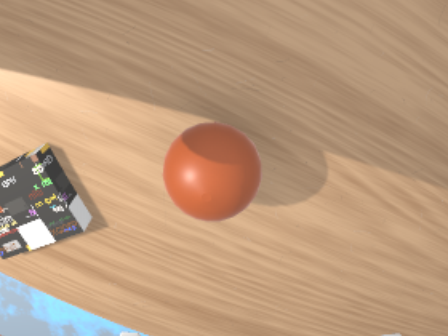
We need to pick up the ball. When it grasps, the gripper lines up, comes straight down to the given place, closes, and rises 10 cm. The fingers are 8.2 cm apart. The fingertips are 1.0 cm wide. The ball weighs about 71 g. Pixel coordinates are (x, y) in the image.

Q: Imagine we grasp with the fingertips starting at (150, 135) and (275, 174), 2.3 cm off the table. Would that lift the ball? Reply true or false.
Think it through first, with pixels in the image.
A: Way in: clear.
The fingers overlap it by 3.8 cm from their tips.
Width at the pads: 6.0 cm
Once gripped, the pads press on it about 10° from head-on.
Weight: about 71 g
Center of mass: (212, 171), 0.8 cm horizontally from the middle of where it's gripped
The pads can hold that.
Answer: true
